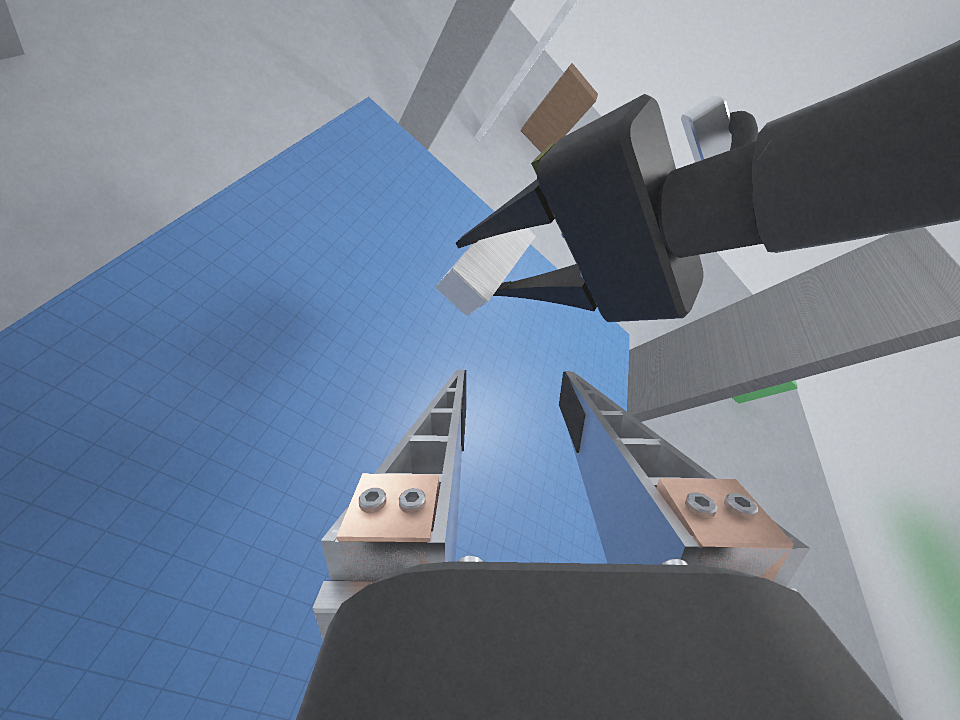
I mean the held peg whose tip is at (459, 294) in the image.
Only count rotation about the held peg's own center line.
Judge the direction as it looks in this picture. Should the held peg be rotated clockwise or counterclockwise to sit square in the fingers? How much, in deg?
clockwise, 18.3°

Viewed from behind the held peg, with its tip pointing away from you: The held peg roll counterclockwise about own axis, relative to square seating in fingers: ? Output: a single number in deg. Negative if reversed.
-18.3

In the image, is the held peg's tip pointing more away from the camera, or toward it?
toward
